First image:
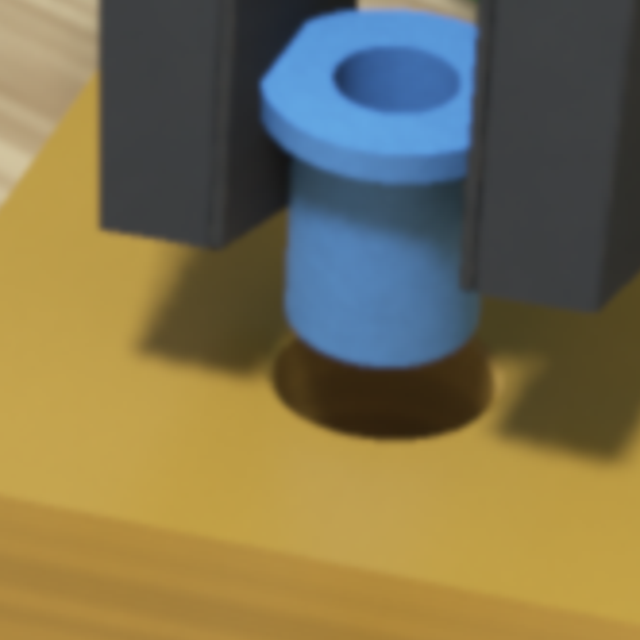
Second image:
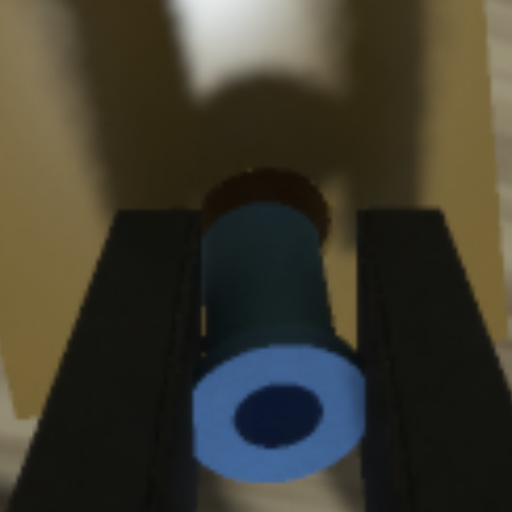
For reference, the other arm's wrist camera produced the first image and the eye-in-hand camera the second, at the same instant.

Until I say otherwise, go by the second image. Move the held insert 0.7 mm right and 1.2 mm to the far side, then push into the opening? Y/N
No. Swing the held insert's back end 4° to the near side, pivoting on its leading end. Then make that move, and guide it straight in.
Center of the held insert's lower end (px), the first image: [382, 307]
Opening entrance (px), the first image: [383, 372]
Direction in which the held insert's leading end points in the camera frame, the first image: [-0.02, 0.86, 0.51]
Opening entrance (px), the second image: [264, 228]
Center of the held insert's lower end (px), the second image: [260, 249]
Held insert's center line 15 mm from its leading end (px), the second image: [275, 393]
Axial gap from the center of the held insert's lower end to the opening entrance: 4.0 mm
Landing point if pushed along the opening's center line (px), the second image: [257, 219]
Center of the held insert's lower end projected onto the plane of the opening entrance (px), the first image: [378, 360]
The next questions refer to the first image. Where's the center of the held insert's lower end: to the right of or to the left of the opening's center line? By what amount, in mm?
Left, 0.4 mm
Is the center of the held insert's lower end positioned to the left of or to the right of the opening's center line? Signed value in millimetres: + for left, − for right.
+0.4
